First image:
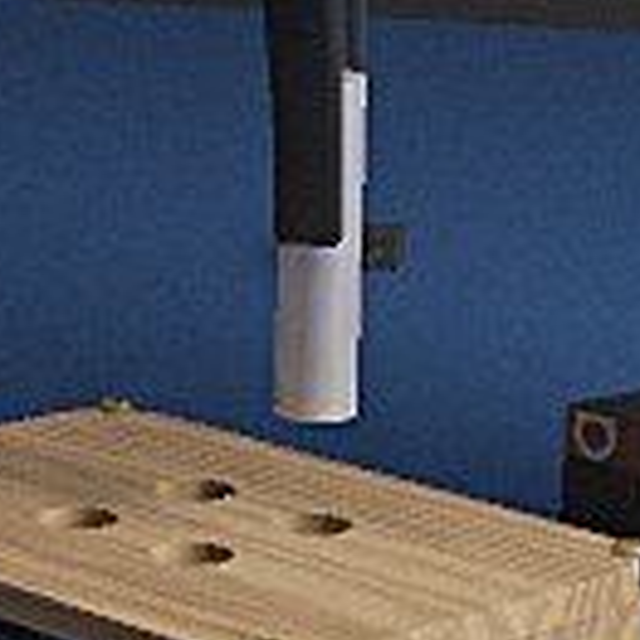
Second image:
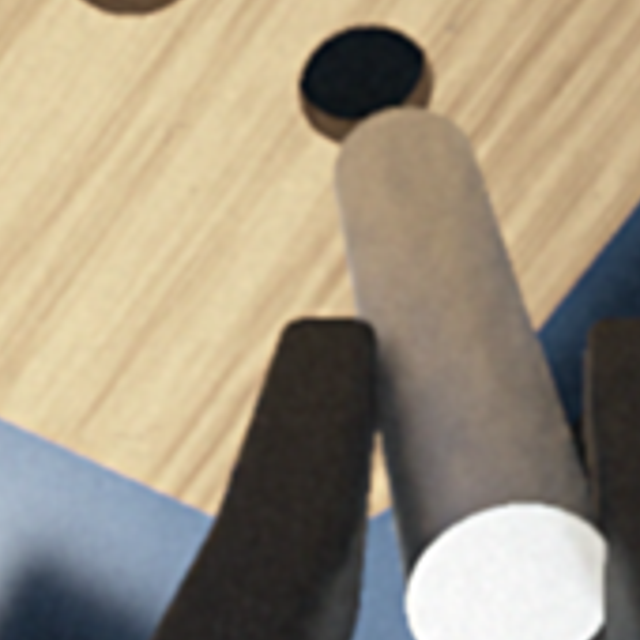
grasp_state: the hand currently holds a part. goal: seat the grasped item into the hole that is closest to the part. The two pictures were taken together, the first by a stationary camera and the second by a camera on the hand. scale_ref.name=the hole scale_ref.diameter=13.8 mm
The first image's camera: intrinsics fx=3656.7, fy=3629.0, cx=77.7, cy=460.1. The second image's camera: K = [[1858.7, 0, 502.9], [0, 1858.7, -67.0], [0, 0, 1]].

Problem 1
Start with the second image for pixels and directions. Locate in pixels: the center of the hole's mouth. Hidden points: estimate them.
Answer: [366, 86]

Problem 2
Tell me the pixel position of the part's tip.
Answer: [405, 173]

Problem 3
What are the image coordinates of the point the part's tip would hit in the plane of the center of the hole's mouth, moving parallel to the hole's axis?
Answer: [379, 84]

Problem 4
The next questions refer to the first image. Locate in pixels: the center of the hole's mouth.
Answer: [311, 524]

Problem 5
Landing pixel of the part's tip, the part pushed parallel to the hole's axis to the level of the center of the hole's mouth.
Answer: [311, 521]

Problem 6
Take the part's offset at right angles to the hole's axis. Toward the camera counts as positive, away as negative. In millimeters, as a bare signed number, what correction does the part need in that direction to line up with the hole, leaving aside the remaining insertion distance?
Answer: 1.3

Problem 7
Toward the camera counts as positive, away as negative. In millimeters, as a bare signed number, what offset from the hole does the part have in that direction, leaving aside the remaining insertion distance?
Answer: -1.3

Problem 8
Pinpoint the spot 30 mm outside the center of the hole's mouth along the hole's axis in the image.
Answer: [317, 347]

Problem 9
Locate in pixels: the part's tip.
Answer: [315, 412]

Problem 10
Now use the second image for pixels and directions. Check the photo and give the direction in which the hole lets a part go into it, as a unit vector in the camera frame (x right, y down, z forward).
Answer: [-0.19, -0.36, 0.92]

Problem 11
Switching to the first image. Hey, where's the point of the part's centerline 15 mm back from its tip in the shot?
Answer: [317, 323]

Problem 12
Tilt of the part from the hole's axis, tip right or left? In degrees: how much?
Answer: 0 degrees

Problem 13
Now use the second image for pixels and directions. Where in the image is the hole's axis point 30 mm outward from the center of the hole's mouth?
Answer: [408, 238]

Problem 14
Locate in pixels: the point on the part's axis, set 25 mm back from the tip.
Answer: [443, 324]

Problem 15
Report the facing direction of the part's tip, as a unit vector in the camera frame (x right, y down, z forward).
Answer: [-0.17, -0.35, 0.92]
